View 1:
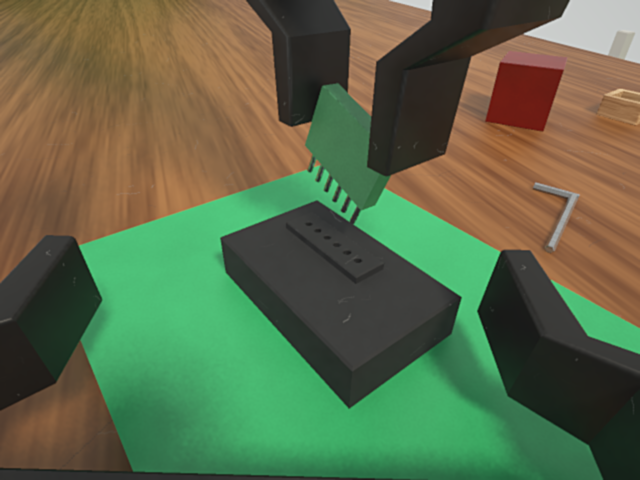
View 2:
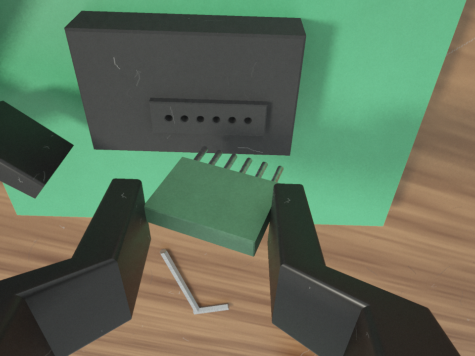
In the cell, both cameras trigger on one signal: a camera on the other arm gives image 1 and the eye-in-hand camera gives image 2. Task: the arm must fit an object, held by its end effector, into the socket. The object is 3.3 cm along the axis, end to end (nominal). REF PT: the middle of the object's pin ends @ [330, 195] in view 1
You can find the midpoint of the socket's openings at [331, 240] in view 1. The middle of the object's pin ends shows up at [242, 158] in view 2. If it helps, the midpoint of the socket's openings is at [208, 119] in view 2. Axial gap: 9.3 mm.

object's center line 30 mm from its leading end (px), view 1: [359, 123]
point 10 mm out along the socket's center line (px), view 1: [332, 214]
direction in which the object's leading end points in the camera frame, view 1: [-0.26, 0.61, 0.75]
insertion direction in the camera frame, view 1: [-0.01, 0.81, 0.59]
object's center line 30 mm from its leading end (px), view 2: [201, 224]
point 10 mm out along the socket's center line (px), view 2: [206, 137]
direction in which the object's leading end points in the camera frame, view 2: [0.36, -0.62, 0.69]
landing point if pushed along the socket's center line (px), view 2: [242, 141]
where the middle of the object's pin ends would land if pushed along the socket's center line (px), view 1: [329, 218]
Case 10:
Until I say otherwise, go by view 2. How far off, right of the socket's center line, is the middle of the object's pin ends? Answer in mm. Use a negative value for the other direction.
11
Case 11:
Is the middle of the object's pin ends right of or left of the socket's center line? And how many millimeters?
right, 11 mm
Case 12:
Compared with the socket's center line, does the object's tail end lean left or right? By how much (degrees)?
left, 20°
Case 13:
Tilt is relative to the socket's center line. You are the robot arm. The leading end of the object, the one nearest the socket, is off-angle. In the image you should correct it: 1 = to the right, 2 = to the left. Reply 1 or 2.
2
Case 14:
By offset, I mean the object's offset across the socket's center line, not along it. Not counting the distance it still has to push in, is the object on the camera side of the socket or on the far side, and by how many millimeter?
On the far side, 7 mm.
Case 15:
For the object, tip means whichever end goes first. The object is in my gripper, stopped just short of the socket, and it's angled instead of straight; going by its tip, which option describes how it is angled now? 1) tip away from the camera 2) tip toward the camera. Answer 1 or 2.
2
